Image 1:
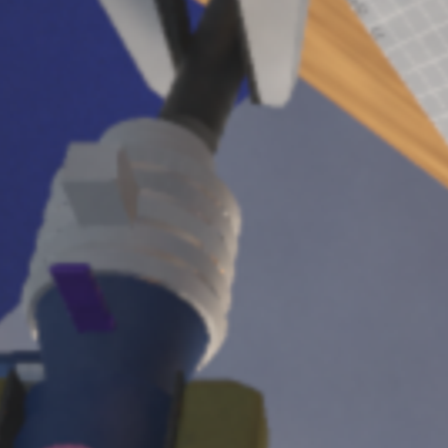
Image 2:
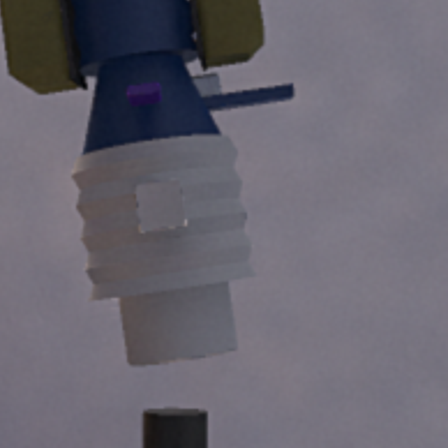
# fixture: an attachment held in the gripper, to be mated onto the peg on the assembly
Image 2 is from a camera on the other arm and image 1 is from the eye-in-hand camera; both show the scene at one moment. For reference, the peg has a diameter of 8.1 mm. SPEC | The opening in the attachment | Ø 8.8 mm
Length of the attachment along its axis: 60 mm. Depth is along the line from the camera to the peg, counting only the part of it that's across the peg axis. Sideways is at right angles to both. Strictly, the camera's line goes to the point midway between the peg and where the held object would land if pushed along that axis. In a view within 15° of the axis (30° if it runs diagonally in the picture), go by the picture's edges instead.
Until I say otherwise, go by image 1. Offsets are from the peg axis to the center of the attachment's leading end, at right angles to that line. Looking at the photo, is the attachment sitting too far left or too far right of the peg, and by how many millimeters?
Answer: Too far left, 2.0 mm

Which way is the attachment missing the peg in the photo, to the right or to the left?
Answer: It's missing it to the left.

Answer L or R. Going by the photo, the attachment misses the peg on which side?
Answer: L

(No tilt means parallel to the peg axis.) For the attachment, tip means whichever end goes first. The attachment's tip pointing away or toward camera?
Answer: away

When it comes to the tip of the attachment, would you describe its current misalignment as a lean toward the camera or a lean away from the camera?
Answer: Away

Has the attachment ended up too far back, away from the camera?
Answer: No

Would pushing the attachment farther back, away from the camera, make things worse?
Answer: No

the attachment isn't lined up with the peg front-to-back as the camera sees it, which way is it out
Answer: forward, toward the camera

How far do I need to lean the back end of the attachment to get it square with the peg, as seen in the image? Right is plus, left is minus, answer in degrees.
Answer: -8°

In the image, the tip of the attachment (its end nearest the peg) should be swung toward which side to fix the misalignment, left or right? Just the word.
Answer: right
